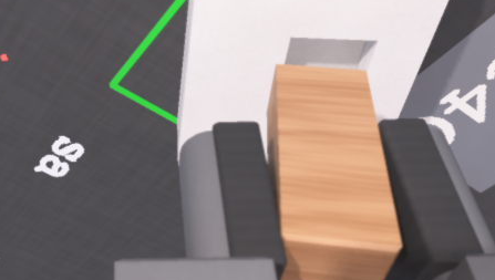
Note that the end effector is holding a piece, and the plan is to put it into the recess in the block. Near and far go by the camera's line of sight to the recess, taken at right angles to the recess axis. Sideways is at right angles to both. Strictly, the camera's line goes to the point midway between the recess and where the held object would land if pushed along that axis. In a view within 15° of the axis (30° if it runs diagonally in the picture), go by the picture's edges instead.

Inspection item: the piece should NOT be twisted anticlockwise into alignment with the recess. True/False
True

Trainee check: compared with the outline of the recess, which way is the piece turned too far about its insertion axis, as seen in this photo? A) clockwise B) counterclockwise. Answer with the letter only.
B

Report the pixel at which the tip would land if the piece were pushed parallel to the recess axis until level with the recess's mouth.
[304, 58]

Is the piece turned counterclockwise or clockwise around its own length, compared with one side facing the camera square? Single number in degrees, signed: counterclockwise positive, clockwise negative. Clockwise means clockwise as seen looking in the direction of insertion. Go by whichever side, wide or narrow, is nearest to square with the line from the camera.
-16

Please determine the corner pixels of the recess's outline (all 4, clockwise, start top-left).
[290, 37], [378, 40], [359, 92], [278, 89]

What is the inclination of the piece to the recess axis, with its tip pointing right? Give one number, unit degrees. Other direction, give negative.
+6

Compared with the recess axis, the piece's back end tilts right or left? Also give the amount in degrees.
left, 6 degrees

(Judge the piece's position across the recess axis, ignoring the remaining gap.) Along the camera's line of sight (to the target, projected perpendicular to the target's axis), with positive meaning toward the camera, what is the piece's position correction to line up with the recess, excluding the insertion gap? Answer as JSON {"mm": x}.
{"mm": -4}

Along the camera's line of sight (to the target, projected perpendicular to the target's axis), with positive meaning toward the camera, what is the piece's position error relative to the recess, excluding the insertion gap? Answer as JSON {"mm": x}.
{"mm": 4}

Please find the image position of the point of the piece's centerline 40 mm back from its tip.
[331, 261]

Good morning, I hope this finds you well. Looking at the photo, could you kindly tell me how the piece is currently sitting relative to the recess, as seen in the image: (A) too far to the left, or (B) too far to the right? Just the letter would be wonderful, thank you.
A

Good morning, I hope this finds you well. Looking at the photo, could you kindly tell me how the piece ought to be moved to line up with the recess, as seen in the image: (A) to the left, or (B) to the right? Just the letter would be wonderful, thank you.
B

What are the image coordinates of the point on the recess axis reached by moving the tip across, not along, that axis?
[336, 97]

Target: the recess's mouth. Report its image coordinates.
[326, 65]

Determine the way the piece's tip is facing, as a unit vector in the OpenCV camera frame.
[0.16, -0.72, 0.68]

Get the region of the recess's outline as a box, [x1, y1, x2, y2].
[278, 37, 378, 92]
